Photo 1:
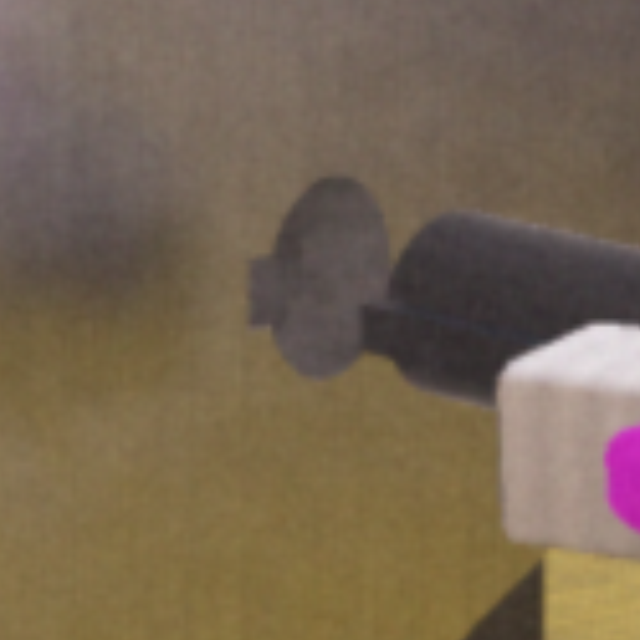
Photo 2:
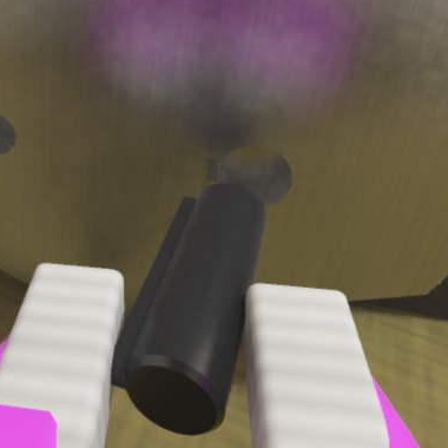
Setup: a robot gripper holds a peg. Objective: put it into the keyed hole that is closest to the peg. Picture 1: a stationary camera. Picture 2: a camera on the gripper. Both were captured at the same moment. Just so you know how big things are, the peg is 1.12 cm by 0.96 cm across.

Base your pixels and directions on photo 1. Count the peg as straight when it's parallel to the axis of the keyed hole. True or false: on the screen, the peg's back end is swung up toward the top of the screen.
False

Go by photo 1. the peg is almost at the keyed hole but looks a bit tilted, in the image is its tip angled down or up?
its tip is angled up.

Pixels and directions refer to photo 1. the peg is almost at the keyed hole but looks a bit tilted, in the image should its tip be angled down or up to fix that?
its tip should be angled down.

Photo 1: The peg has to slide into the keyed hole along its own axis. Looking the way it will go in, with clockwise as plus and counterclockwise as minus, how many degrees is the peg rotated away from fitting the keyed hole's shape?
-5°

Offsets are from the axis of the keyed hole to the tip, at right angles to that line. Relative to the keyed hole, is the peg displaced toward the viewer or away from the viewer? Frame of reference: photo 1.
Toward the viewer

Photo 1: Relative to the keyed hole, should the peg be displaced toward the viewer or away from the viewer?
Away from the viewer

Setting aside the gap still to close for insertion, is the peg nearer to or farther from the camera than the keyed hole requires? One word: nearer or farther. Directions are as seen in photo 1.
nearer

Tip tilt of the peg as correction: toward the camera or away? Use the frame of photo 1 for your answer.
As correction, the tip should be tilted 10° toward the camera.

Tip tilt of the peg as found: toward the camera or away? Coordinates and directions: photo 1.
As found, the tip is tilted 10° away from the camera.
